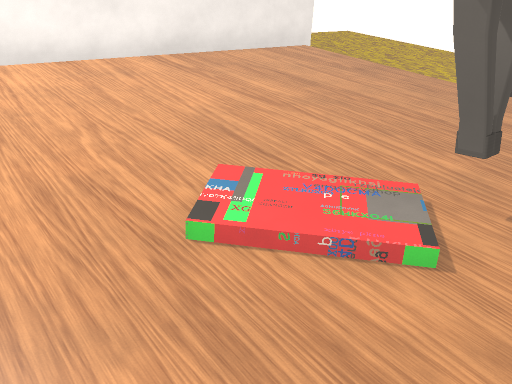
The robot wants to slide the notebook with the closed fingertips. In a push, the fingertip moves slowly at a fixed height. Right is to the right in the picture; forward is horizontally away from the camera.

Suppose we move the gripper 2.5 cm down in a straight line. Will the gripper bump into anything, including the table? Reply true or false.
false
